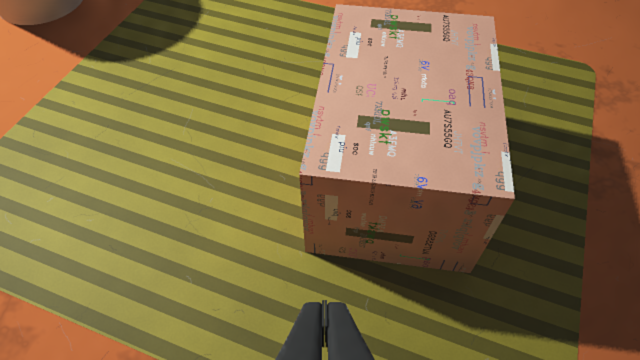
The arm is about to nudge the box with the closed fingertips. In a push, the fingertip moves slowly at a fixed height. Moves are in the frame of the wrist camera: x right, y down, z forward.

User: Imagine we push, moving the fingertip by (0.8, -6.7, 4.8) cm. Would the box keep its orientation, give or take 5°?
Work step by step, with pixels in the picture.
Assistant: The push goes from (324, 310) to (341, 123).
In the picture, it goes mostly up.
The center of mass is at (400, 133). Projected to the push's height, it's at (407, 98).
The push's line passes left of the center of mass.
Pushing up, left of the center of mass, turns it clockwise.
Answer: No.
